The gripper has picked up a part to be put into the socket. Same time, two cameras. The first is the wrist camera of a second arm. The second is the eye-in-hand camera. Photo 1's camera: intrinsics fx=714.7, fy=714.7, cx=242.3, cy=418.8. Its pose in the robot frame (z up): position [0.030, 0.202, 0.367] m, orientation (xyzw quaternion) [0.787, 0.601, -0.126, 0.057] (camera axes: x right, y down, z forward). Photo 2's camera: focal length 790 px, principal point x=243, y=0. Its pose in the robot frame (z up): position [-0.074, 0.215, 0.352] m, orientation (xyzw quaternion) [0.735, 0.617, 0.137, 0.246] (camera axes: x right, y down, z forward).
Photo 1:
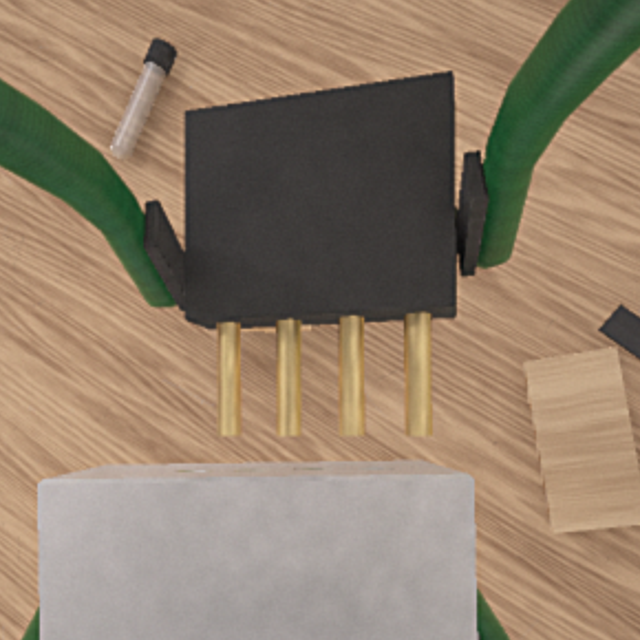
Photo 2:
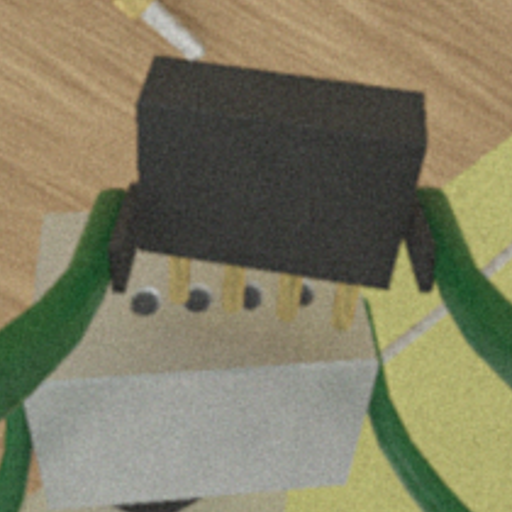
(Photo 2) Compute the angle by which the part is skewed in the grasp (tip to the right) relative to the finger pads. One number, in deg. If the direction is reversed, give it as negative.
-5
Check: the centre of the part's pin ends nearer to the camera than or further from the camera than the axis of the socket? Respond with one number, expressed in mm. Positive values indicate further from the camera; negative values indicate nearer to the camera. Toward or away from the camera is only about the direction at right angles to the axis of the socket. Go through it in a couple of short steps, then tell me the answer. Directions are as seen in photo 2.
Photo 2: tip at x=258, y=308, socket at x=223, y=296
Photo 1: tip at x=319, y=435, socket at x=283, y=469
Let g be the gap along the axis, d the offset away from photo 2's camera, and s the offset to the right in photo 2
s ≈ 5.5 mm
In photo 2 it looks -1.3 mm out along the axis: 0.55 g + 0.84 d - 0.03 s = -1.3
In photo 1 it looks 4.2 mm out along the axis: 1.0 g + 0.07 d - 0.01 s = 4.2
Solving: g = 4.6 mm, d = -4.3 mm
Answer: -4.3
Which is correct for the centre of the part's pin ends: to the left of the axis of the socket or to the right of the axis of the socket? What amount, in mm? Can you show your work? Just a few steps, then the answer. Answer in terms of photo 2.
Tip at x=258, y=308, socket at x=223, y=296
Gap along the axis ≈ 4.5 mm
Pushed straight in, it lands at x=257, y=325
Its miss has a component of 36.1 px to the right
Scale that way ≈ 6.58 px/mm
Offset = 36.1 / 6.58 = 5.5 mm
Answer: Right, 5.5 mm
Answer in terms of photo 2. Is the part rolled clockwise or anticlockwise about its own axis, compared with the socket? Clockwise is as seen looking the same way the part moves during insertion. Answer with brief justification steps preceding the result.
Across its tip, its midline runs from x=169, y=293 to x=350, y=323
Matched to the socket, that would run from x=167, y=313 to x=348, y=303
So it's rolled about 14° clockwise
Answer: Clockwise
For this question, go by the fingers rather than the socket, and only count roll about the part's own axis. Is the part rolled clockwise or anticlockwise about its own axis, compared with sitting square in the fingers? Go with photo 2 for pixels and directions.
Clockwise
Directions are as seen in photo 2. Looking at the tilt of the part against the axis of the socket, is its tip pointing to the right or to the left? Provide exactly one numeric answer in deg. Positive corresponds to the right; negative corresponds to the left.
-1
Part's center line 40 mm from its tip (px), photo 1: x=318, y=119
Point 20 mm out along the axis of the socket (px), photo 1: x=280, y=319
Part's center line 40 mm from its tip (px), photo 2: x=282, y=106
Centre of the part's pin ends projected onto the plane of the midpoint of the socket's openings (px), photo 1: x=320, y=471
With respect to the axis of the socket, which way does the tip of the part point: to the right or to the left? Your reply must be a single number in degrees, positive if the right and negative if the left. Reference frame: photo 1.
-1
